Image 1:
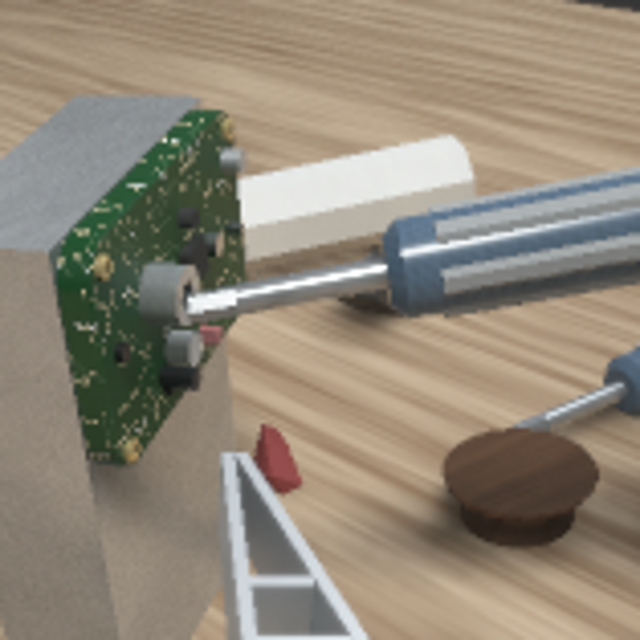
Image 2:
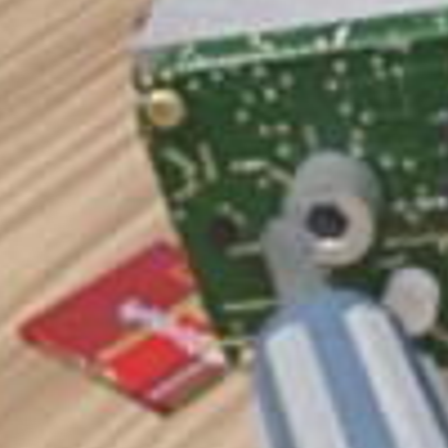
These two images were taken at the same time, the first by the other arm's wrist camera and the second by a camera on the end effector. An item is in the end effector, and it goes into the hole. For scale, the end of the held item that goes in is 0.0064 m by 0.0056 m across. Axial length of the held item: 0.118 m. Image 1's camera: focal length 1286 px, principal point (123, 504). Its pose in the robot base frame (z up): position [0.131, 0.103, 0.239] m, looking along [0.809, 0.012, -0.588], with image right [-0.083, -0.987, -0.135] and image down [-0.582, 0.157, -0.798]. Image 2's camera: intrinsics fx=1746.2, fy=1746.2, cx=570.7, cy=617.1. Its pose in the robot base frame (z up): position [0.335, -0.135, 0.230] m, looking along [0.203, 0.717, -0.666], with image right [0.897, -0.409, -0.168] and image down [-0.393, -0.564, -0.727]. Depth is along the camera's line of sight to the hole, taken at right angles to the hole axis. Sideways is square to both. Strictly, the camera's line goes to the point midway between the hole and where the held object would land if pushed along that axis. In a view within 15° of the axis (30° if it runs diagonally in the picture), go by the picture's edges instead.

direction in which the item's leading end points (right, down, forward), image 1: [-0.97, 0.15, 0.18]
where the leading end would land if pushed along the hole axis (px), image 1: (178, 307)
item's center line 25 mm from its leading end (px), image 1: (309, 286)
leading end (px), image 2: (283, 236)
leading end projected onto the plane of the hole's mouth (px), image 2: (287, 227)
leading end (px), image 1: (189, 308)
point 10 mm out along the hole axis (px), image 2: (313, 262)
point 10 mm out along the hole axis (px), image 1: (232, 299)
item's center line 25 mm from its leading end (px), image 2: (310, 307)
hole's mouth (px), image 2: (326, 224)
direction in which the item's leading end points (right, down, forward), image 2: [-0.27, -0.54, 0.80]
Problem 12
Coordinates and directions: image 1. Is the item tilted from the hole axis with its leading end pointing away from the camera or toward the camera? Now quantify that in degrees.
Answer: 16° toward
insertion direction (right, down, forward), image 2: [0.07, -0.68, 0.73]
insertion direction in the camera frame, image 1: [-0.91, -0.14, 0.40]
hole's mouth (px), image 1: (188, 296)
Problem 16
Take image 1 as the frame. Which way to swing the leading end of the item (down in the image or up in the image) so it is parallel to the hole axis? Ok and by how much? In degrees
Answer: 15° up
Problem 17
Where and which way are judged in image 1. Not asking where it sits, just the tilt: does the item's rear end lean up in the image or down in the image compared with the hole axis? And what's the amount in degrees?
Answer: 15° up
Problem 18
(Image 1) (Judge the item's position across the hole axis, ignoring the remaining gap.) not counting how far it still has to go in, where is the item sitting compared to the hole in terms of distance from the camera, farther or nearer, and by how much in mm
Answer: nearer, 5.1 mm
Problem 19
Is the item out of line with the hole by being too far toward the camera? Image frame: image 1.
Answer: Yes
